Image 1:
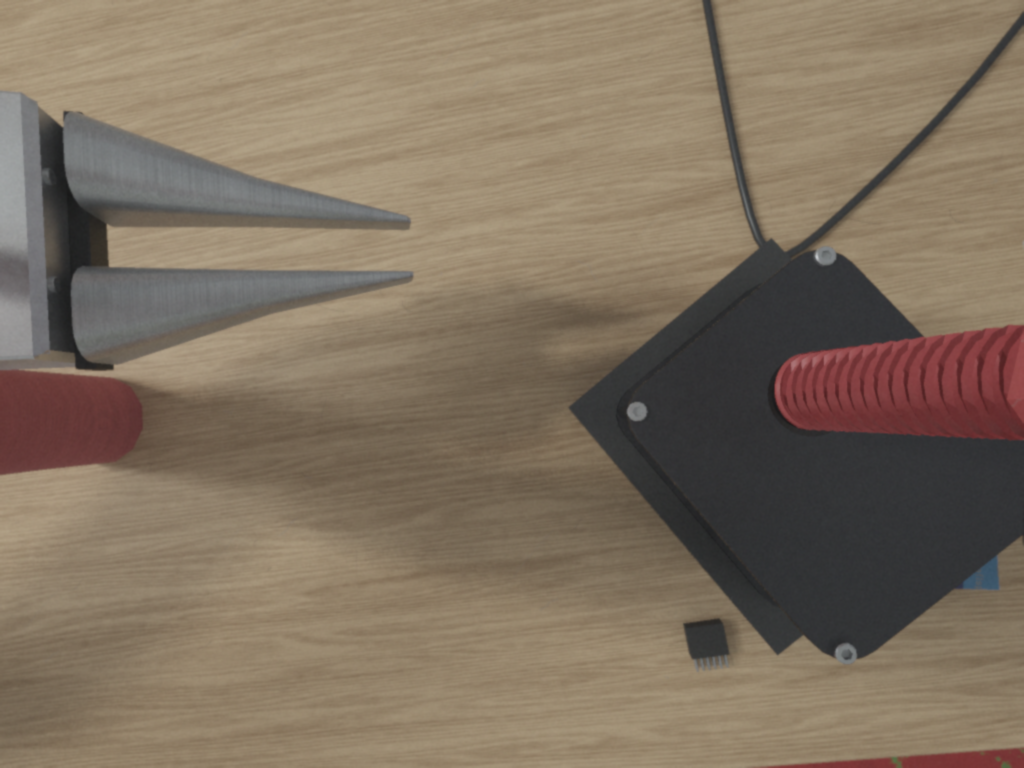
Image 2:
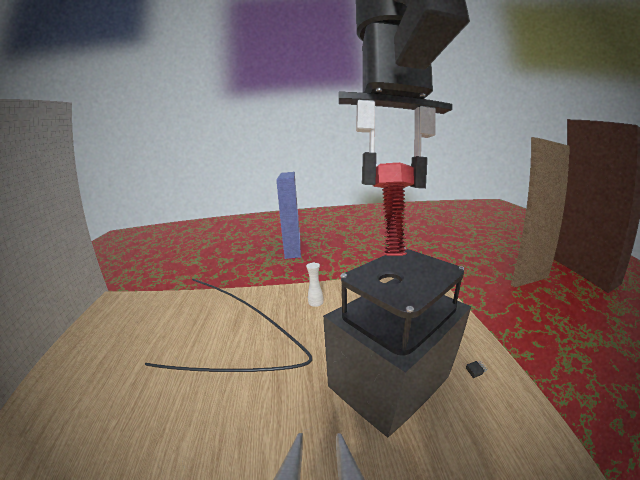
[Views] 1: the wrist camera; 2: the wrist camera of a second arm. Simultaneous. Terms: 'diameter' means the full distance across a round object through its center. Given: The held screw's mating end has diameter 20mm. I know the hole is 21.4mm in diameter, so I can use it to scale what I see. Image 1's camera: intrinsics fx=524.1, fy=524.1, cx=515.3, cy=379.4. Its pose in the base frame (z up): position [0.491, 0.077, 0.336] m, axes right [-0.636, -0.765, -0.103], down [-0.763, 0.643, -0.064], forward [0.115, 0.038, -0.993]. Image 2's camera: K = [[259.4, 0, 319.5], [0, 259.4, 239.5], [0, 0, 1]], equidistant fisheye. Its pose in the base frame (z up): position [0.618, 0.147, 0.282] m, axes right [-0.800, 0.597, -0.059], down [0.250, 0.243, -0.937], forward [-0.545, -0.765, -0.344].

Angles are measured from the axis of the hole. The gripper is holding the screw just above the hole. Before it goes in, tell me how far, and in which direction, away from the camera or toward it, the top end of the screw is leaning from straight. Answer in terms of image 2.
18 degrees, away from the camera

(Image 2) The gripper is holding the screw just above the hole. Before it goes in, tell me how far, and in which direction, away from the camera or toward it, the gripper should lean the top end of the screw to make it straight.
18 degrees, toward the camera

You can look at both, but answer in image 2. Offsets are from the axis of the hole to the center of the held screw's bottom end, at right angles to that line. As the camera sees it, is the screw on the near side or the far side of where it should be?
the near side

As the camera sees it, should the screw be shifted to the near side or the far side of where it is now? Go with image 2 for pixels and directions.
the far side

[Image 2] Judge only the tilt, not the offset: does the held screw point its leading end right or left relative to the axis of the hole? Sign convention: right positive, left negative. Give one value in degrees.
+3

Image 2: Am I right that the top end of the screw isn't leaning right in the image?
Yes

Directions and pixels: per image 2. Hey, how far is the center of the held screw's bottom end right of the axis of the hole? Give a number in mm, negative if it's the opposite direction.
+3.0
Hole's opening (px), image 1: [810, 395]
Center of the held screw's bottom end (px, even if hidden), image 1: [806, 390]
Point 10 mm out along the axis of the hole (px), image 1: [826, 394]
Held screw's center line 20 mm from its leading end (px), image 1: [874, 388]
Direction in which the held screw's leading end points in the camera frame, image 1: [-0.21, 0.05, 0.98]
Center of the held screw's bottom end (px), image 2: [395, 254]
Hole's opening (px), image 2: [390, 277]
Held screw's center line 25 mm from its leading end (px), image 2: [394, 224]
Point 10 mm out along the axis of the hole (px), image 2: [391, 267]
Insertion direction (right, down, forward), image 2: [0.06, 0.94, 0.34]
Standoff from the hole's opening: 28.8 mm
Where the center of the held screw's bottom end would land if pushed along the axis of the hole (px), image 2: [393, 284]
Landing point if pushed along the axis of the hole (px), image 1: [764, 394]

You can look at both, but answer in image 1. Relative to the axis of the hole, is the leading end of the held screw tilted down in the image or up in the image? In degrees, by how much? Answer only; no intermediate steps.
2 degrees up

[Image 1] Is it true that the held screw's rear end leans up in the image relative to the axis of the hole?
No

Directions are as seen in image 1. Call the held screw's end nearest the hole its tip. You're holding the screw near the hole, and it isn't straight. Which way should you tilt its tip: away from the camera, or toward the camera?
away

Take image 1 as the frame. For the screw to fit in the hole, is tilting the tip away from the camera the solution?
Yes
